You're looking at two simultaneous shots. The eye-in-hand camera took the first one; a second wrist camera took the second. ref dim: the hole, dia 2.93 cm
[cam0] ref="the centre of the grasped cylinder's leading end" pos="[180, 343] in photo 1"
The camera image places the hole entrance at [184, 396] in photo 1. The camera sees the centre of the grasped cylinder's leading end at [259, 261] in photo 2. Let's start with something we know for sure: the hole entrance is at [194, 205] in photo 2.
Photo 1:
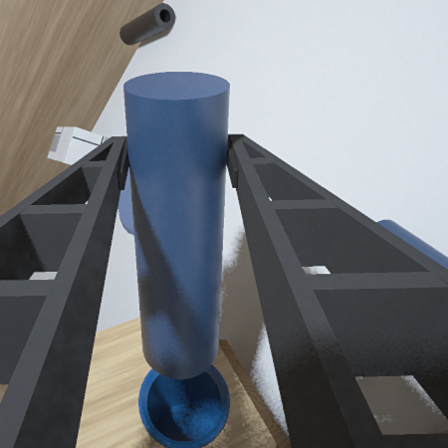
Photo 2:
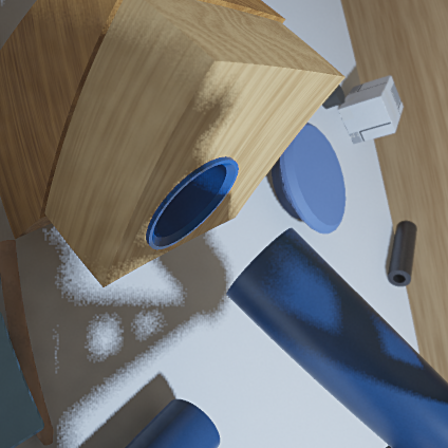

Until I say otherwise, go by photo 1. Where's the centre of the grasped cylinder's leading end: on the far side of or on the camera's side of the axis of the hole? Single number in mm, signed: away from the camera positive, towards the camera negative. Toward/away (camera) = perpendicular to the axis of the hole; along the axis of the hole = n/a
4.6
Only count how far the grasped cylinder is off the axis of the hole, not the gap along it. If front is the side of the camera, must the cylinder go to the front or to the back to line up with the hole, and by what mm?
To the front, 4.6 mm.
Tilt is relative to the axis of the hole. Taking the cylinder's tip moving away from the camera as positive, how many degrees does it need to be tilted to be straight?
2°
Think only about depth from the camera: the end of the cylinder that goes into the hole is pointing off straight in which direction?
Toward the camera
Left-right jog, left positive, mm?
-1.1 mm
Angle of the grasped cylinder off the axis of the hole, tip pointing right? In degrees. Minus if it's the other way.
0
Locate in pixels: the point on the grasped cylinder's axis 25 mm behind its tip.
[179, 292]
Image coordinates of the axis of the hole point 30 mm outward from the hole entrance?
[183, 346]
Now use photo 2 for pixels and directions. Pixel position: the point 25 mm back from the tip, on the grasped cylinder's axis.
[317, 319]
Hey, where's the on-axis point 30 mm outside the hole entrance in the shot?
[262, 275]
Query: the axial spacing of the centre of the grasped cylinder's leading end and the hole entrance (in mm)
25.8
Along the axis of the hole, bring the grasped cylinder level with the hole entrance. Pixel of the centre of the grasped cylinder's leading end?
[203, 203]
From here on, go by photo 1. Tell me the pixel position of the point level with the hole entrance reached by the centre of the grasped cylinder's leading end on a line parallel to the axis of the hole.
[181, 385]
